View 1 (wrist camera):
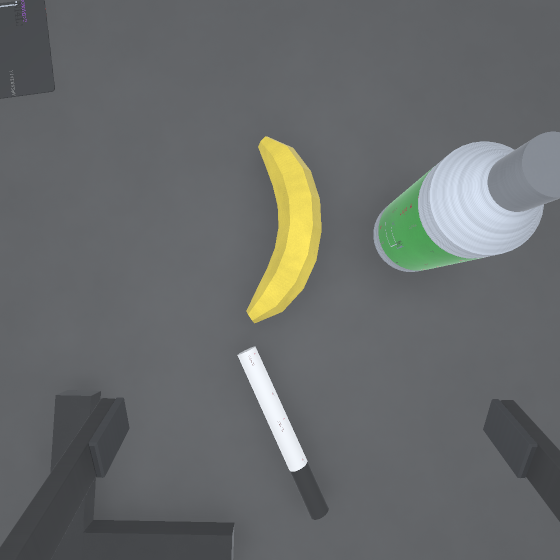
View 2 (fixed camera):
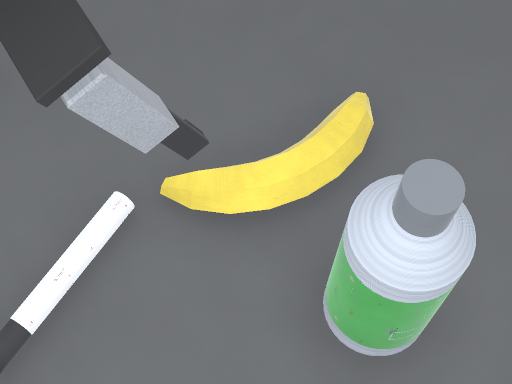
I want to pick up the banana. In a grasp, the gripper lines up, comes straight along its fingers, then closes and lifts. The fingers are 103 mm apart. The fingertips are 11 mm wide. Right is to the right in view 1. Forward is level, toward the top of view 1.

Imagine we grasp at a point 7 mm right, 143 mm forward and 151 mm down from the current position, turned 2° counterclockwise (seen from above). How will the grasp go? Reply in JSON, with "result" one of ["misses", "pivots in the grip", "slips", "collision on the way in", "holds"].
{"result": "misses"}
